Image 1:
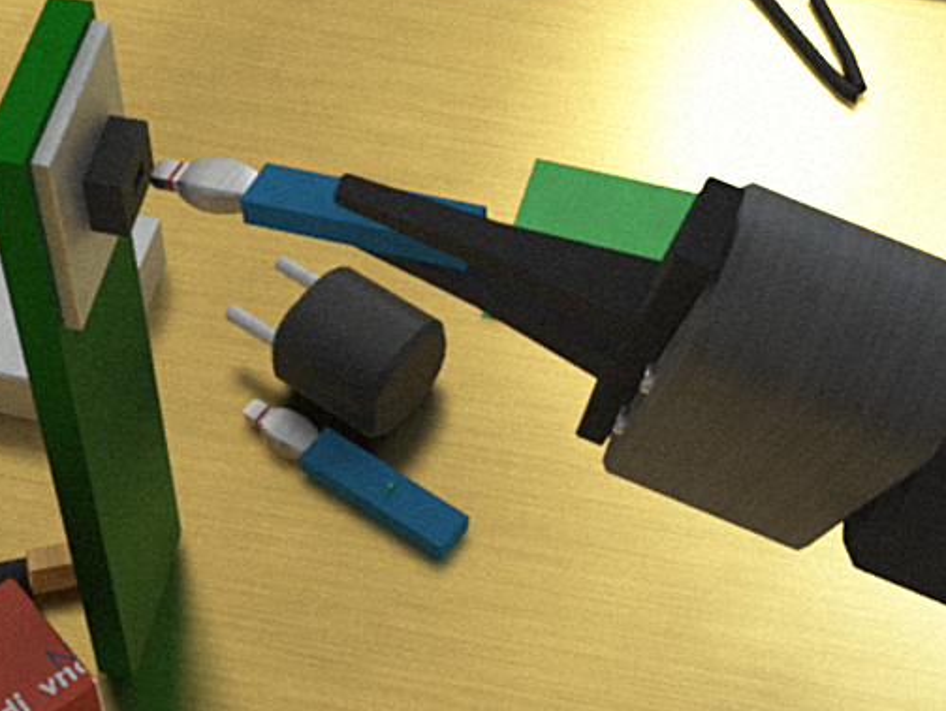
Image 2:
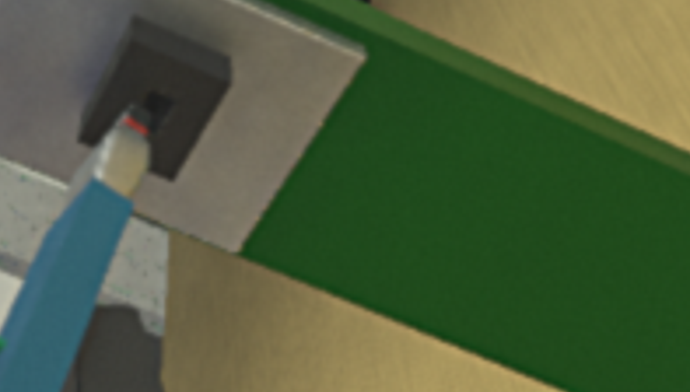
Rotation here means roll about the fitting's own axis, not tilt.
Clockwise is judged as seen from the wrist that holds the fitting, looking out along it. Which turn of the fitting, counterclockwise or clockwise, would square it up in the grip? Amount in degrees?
counterclockwise, 29°

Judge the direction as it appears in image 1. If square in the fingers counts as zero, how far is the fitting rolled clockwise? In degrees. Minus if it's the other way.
29

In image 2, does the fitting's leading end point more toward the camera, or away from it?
away

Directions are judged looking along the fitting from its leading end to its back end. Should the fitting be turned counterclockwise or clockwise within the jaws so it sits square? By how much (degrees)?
clockwise, 29°
